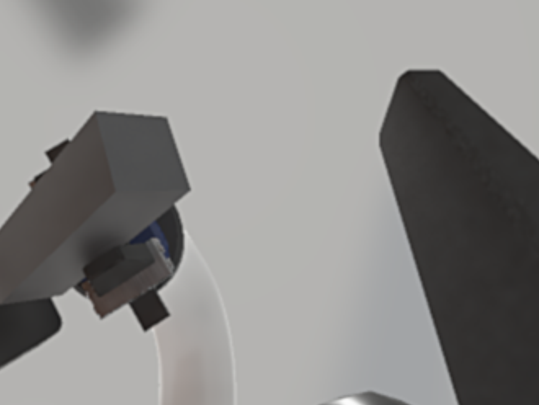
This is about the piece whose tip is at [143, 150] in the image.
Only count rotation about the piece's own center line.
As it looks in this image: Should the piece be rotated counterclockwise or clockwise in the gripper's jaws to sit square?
Counterclockwise
